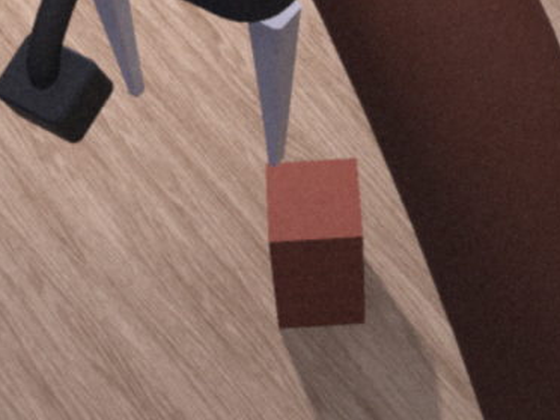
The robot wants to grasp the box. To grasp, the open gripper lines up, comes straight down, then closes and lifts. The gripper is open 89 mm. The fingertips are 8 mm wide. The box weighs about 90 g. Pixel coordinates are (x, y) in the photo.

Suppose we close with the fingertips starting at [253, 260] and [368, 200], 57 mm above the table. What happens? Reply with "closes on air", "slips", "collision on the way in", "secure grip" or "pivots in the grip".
secure grip
